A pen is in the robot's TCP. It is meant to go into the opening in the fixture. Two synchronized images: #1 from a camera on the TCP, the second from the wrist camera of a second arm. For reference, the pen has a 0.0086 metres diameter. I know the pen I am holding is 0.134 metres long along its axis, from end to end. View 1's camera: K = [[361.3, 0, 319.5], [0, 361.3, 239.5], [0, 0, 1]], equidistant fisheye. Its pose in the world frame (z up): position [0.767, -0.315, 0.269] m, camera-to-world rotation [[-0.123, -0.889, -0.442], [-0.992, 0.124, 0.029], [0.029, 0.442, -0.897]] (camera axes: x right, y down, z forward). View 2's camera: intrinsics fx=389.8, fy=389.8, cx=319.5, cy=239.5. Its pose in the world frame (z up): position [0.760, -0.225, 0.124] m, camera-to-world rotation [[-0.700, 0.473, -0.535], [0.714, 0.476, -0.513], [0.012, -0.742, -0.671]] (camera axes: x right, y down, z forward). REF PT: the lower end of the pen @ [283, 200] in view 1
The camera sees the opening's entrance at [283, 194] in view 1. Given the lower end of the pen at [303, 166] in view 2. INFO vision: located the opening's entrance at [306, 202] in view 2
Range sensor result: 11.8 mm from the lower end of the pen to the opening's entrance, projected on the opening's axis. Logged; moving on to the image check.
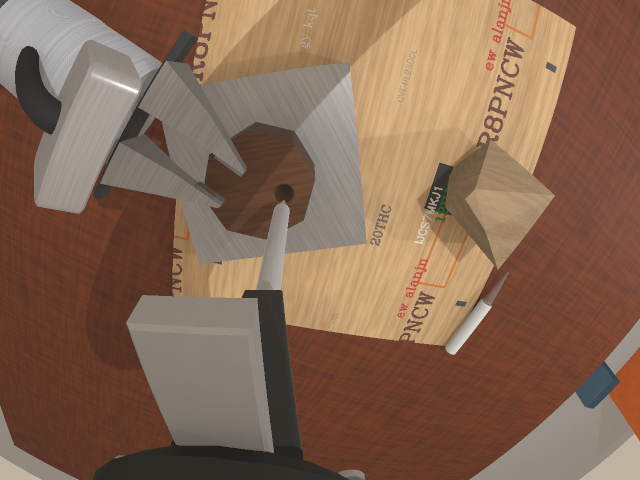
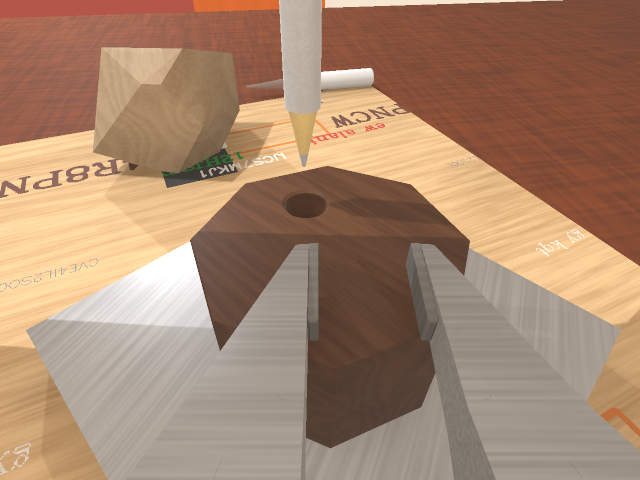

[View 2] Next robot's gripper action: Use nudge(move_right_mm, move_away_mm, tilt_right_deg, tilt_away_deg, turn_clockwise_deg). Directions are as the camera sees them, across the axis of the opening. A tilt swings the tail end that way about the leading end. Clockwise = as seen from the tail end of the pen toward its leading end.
nudge(0.4, -0.6, 0, 0, 0)
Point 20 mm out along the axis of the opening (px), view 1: [281, 205]
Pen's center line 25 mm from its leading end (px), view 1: [280, 216]
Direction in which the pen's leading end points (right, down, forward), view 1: [-0.03, -0.44, 0.90]
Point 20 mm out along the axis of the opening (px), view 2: [305, 139]
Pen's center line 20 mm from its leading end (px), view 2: [302, 91]
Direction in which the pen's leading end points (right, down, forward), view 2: [-0.01, 0.74, 0.67]
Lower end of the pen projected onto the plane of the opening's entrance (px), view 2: [304, 201]
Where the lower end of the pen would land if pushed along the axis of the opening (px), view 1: [284, 194]
